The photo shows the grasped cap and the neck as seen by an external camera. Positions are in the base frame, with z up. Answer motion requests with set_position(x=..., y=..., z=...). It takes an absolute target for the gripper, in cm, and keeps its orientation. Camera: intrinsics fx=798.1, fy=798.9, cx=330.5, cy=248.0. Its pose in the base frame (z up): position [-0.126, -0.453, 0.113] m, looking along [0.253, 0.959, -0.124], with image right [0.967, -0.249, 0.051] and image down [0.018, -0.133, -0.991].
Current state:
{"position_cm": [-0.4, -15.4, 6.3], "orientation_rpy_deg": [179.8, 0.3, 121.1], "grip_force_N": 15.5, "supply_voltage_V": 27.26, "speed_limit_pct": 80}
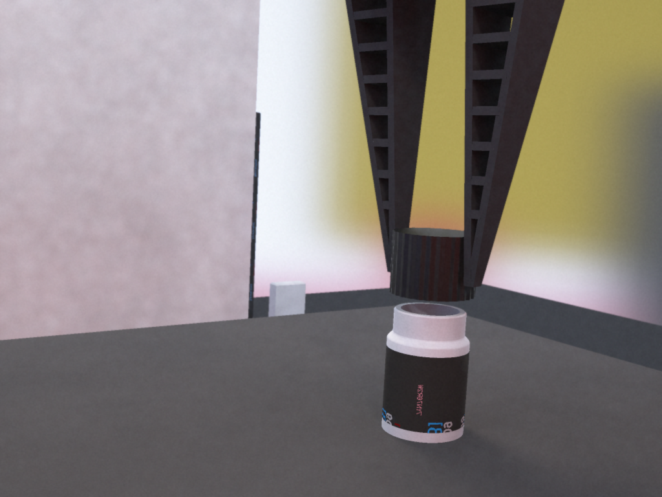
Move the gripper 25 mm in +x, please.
set_position(x=2.1, y=-15.4, z=6.3)
